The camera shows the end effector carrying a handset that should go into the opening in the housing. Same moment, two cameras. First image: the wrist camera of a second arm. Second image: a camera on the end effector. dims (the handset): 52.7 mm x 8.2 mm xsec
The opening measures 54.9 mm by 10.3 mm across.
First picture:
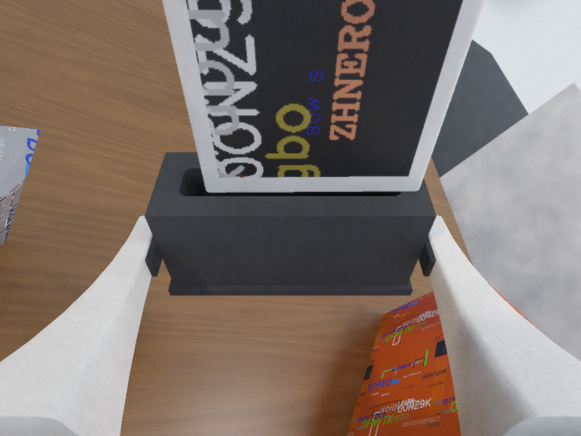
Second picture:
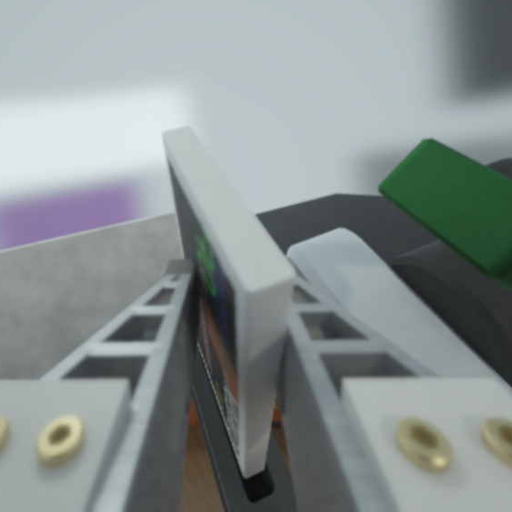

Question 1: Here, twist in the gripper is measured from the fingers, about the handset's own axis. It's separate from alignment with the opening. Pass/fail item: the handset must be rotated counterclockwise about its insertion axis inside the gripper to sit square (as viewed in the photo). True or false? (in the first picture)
False

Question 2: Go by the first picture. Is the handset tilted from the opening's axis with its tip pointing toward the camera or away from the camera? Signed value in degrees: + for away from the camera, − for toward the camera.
0.0

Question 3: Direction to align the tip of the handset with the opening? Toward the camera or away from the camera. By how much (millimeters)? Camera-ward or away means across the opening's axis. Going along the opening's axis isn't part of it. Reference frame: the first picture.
0.4 mm toward

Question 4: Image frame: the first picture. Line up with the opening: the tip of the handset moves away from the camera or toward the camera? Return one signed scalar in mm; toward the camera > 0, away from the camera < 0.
0.4
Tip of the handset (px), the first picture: (312, 180)
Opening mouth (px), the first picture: (290, 181)
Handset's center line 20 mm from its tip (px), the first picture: (316, 111)
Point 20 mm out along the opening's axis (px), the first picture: (290, 112)
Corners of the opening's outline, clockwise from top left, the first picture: (185, 167), (395, 167), (403, 196), (177, 196)
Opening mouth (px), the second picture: (231, 409)
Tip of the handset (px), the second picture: (226, 395)
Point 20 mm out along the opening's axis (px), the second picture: (230, 389)
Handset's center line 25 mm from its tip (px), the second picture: (224, 368)
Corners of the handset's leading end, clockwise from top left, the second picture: (196, 340), (212, 334), (265, 468), (244, 479)
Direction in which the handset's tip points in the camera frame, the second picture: [0.07, 0.79, 0.61]
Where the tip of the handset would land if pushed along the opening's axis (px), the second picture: (226, 395)
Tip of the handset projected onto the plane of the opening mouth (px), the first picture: (312, 181)
